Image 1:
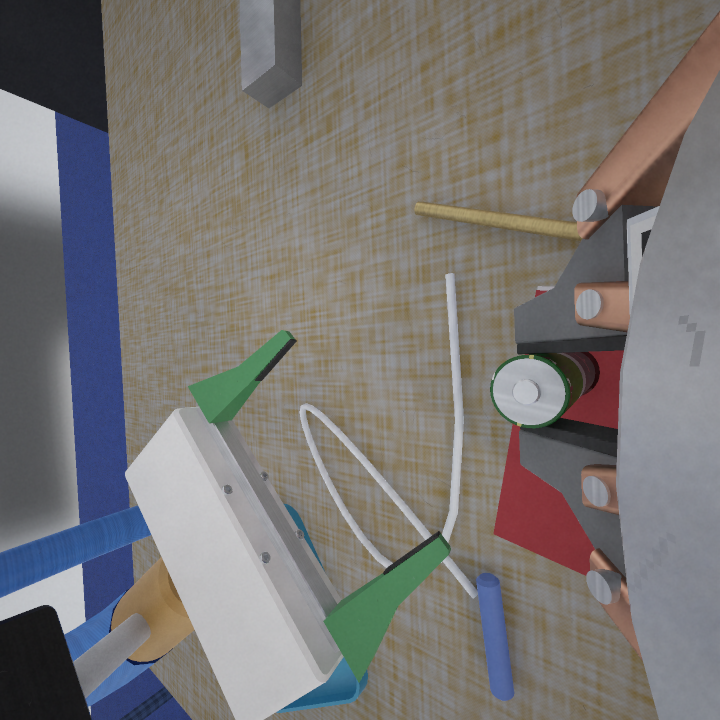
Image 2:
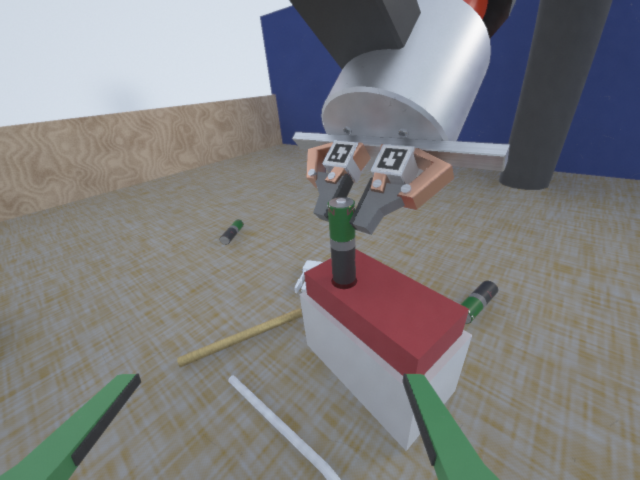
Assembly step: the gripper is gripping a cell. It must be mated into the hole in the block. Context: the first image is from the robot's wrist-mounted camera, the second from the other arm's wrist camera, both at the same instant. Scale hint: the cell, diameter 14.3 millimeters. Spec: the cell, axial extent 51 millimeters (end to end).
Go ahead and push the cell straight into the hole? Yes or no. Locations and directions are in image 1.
Yes. It's lined up and straight, so guide it straight in.
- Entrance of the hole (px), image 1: (568, 371)
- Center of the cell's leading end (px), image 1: (567, 372)
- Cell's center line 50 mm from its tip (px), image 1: (527, 391)
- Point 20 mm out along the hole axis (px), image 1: (558, 376)
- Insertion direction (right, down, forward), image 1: [0.61, -0.04, 0.79]
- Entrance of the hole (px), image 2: (344, 280)
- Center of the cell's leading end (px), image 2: (344, 277)
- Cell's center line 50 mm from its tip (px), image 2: (341, 202)
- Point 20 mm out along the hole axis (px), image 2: (343, 253)
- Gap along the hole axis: 2.7 mm
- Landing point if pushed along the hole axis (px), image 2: (344, 280)
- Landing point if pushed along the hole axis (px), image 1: (568, 372)
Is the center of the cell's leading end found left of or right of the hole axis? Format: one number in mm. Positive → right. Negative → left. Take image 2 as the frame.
0.1
